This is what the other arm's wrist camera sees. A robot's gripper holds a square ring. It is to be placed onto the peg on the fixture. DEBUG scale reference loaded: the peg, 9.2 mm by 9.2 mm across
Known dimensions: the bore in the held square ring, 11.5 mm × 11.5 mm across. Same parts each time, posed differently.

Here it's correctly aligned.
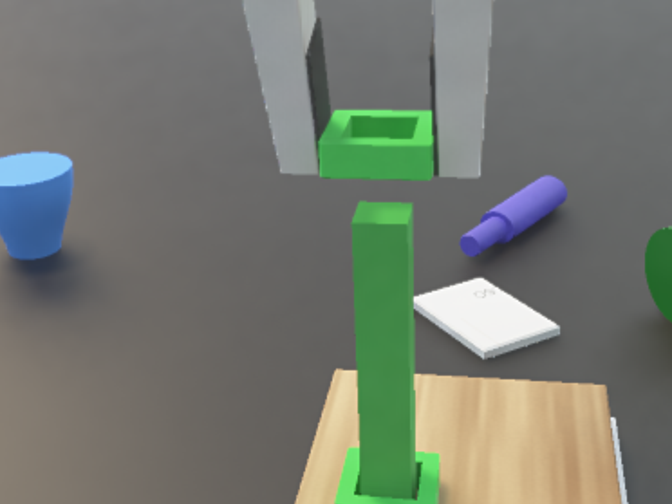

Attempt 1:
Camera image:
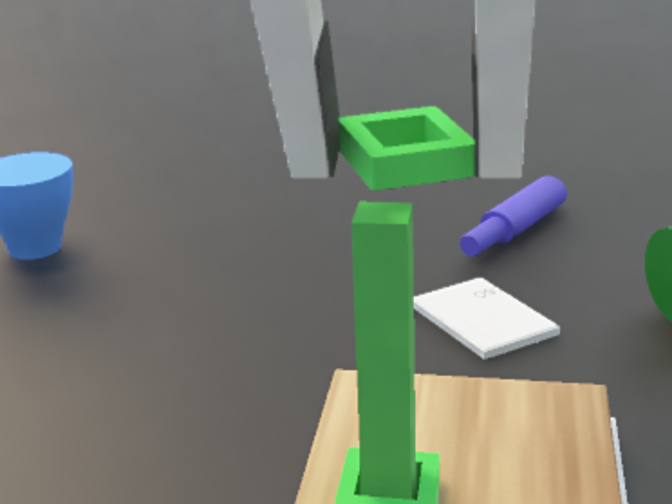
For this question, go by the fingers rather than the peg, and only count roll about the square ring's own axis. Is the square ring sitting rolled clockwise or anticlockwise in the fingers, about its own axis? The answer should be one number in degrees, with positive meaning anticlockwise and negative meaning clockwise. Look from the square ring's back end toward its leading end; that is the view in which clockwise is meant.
26

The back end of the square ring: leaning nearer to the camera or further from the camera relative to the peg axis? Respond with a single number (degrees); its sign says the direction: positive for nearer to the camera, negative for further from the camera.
3

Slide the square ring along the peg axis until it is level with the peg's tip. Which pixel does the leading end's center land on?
x=405, y=211

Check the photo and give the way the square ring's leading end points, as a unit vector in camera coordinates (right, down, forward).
[0.02, 0.91, 0.41]

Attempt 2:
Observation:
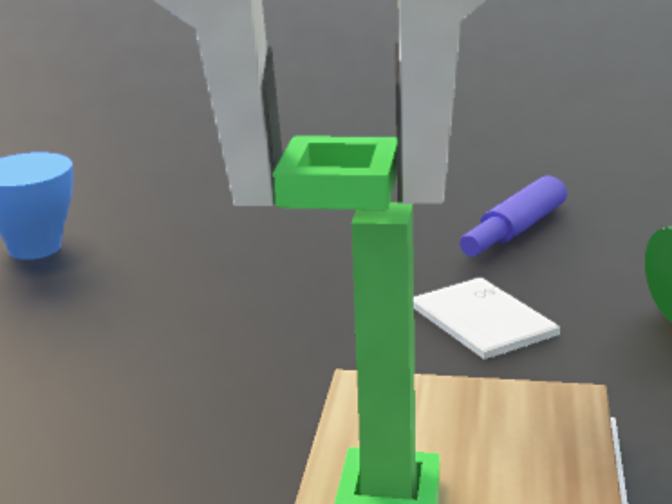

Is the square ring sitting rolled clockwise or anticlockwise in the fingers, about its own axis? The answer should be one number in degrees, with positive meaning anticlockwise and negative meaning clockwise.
-6

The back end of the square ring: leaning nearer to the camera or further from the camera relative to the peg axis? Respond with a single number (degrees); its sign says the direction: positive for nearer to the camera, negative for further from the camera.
0

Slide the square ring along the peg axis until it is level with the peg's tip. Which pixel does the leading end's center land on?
x=340, y=224

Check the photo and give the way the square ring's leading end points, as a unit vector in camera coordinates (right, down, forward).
[0.05, 0.94, 0.35]

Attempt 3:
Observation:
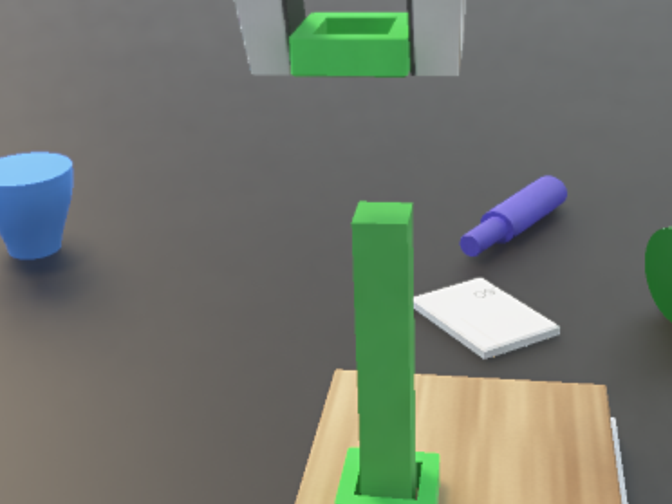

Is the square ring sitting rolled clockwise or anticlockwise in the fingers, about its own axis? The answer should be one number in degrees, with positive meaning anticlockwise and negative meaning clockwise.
0

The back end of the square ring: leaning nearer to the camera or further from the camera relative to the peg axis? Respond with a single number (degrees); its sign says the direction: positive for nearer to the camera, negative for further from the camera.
0

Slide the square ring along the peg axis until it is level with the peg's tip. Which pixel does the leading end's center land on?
x=362, y=219

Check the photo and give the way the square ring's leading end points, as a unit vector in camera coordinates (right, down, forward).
[0.05, 0.94, 0.35]

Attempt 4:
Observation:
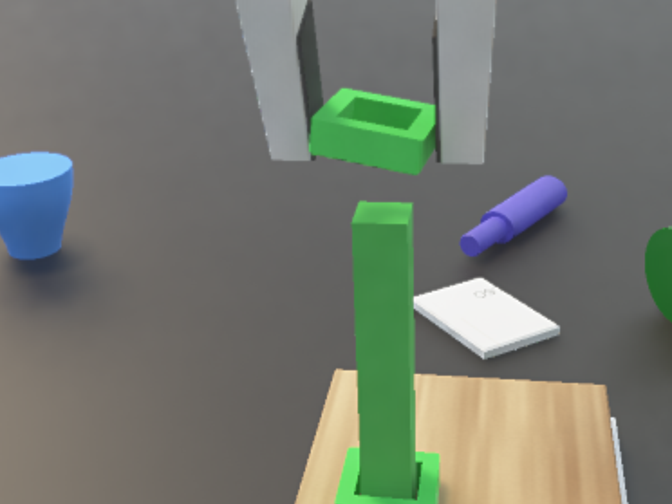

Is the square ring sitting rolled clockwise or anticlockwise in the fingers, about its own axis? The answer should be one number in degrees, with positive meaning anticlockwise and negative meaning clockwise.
-7

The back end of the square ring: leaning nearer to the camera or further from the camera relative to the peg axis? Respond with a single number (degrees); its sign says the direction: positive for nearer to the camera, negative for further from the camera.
1

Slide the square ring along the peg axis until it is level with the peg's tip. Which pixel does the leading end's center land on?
x=377, y=220

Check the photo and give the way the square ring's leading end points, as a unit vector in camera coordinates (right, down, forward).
[-0.09, 0.92, 0.38]

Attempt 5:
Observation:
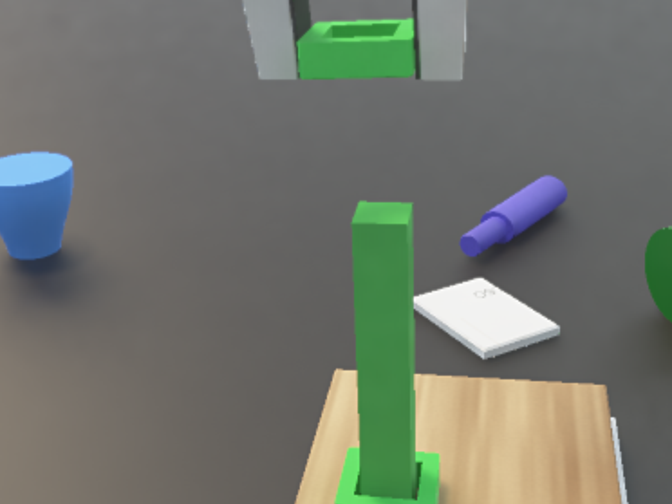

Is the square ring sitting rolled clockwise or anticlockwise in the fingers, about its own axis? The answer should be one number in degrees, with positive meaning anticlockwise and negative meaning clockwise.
0

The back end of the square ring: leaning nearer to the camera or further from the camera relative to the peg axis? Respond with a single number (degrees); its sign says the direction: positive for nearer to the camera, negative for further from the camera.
-3

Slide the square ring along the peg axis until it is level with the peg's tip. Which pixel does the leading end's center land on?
x=367, y=208

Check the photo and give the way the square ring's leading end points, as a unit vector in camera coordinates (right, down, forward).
[0.07, 0.95, 0.30]

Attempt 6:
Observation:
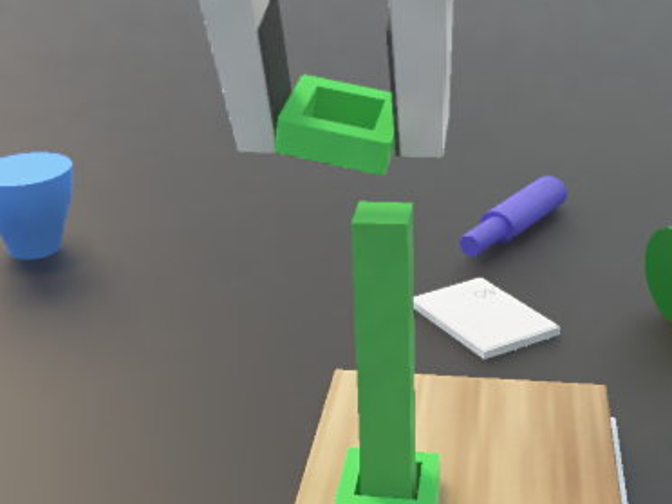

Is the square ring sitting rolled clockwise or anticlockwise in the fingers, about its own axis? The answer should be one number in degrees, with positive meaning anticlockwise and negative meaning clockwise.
-1

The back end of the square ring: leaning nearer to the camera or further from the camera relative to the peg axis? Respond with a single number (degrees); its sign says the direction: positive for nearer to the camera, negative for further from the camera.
9

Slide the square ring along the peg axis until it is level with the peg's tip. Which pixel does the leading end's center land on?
x=342, y=220

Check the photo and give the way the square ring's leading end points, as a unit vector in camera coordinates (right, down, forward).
[-0.12, 0.86, 0.50]
